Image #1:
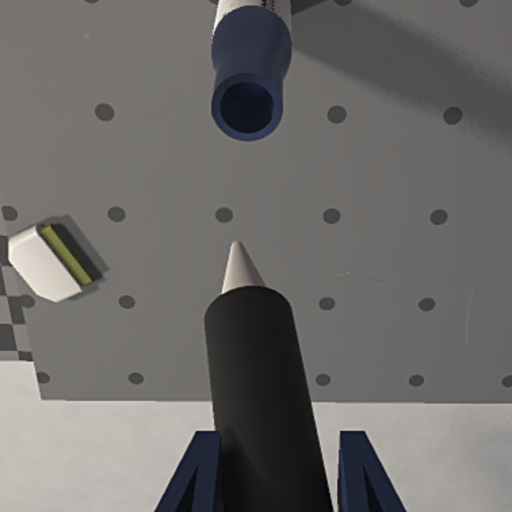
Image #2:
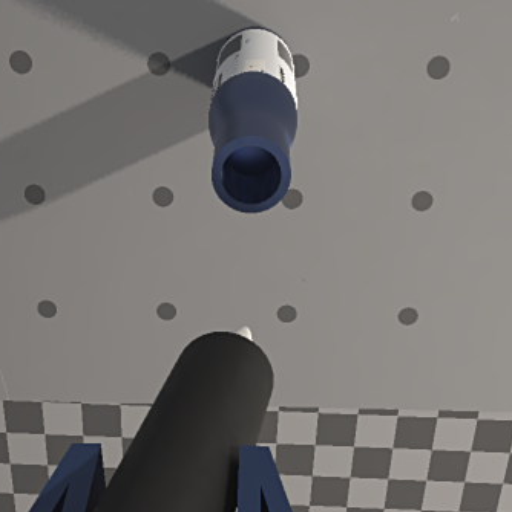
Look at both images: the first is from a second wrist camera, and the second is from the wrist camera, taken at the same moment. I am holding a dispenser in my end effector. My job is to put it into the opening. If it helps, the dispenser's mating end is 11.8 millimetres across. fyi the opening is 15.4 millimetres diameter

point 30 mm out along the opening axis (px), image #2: [249, 220]
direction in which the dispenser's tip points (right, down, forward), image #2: [0.17, -0.43, 0.89]
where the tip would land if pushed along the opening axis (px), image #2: [249, 185]
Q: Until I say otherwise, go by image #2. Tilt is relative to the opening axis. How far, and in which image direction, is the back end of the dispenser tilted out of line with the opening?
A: 8° to the left
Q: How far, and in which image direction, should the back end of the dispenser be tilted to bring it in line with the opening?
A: 8° to the right
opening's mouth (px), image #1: [247, 108]
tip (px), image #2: [243, 332]
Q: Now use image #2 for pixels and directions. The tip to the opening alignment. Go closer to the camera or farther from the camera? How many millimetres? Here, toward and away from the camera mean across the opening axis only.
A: 2.7 mm closer
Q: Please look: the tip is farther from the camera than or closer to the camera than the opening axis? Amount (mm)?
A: 2.7 mm farther
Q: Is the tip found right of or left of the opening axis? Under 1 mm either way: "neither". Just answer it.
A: neither
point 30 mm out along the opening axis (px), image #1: [243, 155]
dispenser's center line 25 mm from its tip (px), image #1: [250, 330]
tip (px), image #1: [237, 245]
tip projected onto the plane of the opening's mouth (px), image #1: [248, 98]
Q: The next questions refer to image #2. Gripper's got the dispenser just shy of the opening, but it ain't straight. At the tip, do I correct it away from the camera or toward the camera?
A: Toward
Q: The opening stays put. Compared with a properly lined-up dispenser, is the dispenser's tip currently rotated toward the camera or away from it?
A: The tip is rotated 8° away from the camera.
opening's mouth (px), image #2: [251, 175]
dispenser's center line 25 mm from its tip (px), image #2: [221, 385]
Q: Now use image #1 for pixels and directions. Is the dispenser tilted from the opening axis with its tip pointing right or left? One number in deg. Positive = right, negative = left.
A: -8
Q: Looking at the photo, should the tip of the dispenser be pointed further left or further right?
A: It should be pointed further right.
